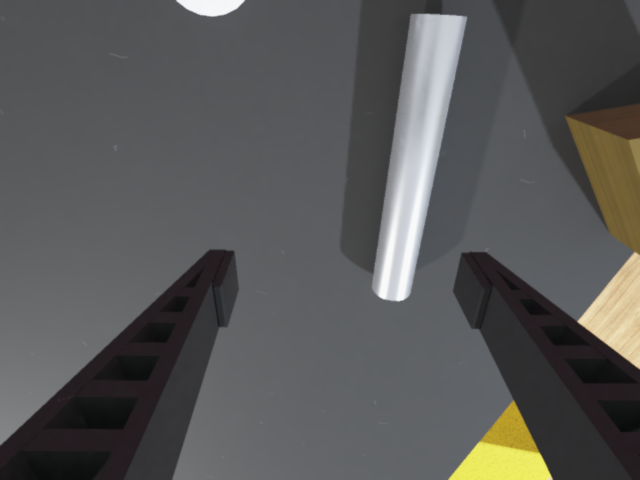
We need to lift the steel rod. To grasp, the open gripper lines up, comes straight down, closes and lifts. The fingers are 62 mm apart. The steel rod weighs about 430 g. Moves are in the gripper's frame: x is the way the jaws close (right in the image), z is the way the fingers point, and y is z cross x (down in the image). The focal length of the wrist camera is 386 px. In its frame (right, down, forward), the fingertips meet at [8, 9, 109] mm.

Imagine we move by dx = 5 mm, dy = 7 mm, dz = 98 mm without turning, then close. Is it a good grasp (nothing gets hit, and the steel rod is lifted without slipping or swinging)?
No

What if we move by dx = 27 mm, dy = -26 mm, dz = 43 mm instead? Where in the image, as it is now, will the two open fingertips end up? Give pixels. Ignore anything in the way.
[331, 137] and [510, 139]

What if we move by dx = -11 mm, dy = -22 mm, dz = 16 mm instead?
[200, 177] and [414, 179]

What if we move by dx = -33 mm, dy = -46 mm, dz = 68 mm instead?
[170, 66] and [335, 68]

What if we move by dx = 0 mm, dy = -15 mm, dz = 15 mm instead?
[241, 200] and [450, 202]
